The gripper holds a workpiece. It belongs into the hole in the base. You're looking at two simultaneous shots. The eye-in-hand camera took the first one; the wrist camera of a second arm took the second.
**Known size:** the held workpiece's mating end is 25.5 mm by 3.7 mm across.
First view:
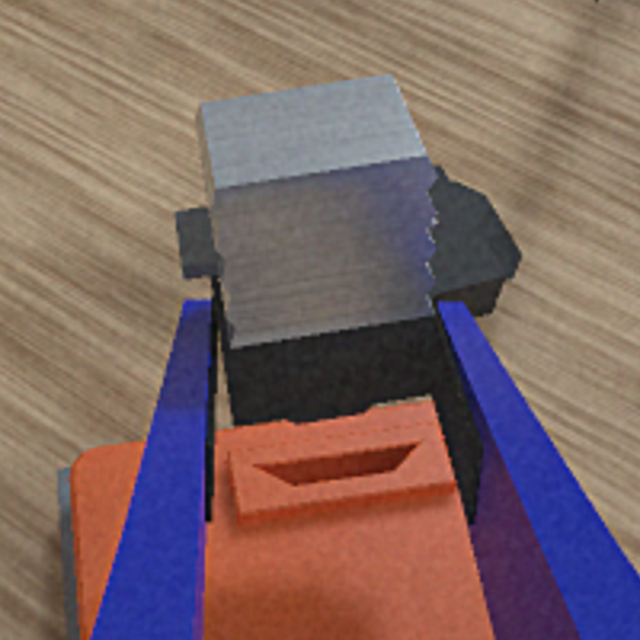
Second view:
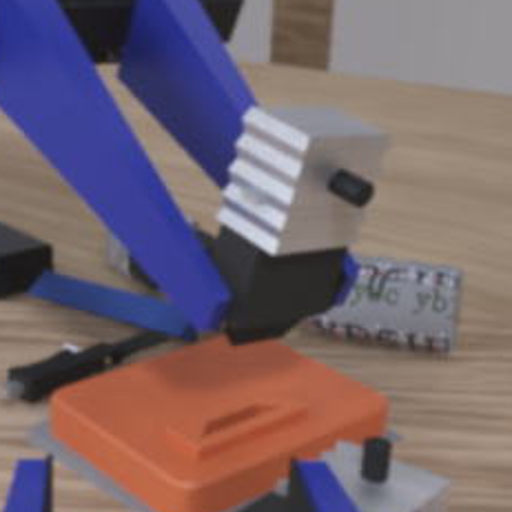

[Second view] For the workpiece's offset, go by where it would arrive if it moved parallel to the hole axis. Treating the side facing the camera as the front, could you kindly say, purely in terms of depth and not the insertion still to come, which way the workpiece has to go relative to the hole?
Toward the front

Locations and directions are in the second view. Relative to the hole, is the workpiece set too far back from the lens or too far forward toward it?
Too far back from the lens, 4 mm.

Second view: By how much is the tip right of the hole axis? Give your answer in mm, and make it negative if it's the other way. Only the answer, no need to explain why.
1

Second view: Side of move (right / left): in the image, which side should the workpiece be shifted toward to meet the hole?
Left
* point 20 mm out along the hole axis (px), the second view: (247, 338)
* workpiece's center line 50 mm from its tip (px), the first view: (309, 143)

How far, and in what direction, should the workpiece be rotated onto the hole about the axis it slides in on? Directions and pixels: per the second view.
2 degrees counterclockwise

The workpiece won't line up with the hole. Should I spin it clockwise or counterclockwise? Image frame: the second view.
Spin it 2° counterclockwise.
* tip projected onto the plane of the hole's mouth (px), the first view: (320, 476)
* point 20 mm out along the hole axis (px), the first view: (353, 394)

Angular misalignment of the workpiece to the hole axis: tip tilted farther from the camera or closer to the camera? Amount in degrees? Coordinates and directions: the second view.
farther, 1°
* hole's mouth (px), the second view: (238, 415)
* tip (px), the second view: (254, 339)
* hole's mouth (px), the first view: (341, 465)
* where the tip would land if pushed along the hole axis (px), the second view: (245, 408)
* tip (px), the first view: (329, 413)
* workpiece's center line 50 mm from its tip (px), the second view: (317, 131)

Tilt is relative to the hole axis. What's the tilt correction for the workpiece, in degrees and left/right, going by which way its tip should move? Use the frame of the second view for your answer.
9° right

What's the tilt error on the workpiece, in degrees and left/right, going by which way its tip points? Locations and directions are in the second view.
9° left

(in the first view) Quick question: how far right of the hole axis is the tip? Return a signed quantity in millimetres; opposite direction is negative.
-3

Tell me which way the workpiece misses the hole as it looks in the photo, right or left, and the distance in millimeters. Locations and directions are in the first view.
Left, 3 millimeters
